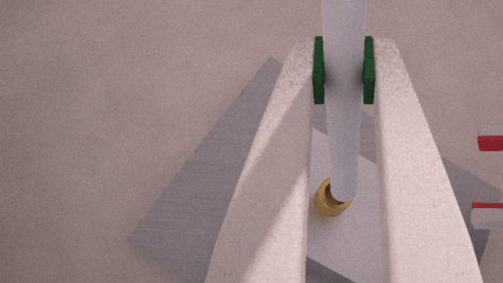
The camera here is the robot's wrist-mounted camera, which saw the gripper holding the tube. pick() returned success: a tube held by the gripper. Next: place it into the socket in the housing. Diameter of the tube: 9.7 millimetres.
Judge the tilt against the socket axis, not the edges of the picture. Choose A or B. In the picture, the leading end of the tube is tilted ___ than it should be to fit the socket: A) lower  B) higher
A
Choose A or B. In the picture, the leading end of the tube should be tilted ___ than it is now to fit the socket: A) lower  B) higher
B
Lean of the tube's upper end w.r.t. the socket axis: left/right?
left
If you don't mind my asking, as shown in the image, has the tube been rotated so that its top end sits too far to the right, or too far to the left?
Its top end sits 14° too far to the left.
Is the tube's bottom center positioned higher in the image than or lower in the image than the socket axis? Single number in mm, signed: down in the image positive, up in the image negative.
2.7
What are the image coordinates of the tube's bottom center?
(343, 190)
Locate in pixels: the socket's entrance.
(336, 193)
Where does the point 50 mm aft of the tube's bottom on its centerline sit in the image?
(343, 106)
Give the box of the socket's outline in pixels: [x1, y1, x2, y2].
[324, 181, 348, 204]
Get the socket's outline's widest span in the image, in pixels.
25 px
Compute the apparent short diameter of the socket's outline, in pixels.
23 px
